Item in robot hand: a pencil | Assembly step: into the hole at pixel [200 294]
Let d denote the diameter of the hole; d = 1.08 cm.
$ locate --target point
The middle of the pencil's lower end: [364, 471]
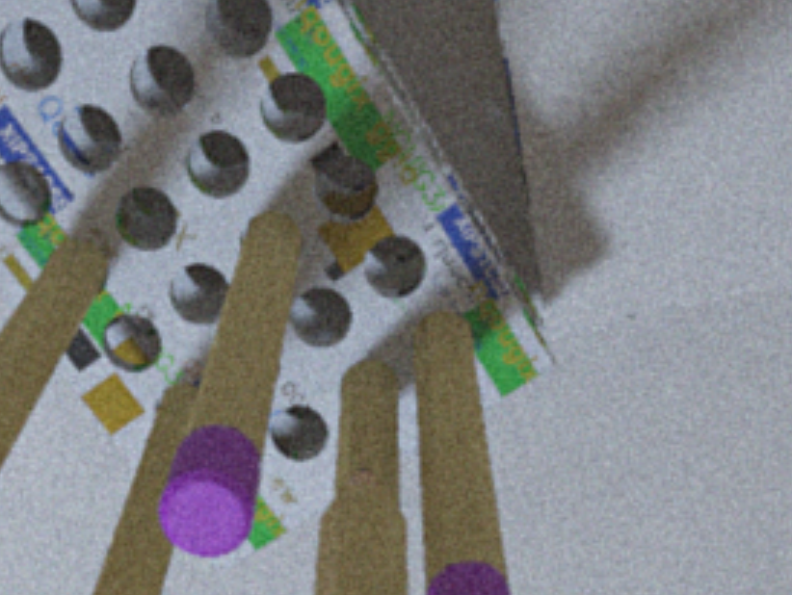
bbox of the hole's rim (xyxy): [169, 262, 230, 325]
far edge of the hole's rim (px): [195, 324]
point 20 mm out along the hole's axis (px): [187, 330]
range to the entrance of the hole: 26.8 cm
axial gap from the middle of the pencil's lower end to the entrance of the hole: 81.2 mm
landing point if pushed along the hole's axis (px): [369, 285]
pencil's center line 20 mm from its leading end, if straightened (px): [362, 539]
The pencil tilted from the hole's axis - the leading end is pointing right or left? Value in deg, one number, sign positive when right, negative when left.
0
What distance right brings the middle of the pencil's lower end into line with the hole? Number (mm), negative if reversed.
-28.5
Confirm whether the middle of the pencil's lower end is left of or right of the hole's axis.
right
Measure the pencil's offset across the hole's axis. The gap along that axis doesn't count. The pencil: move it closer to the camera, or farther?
Farther
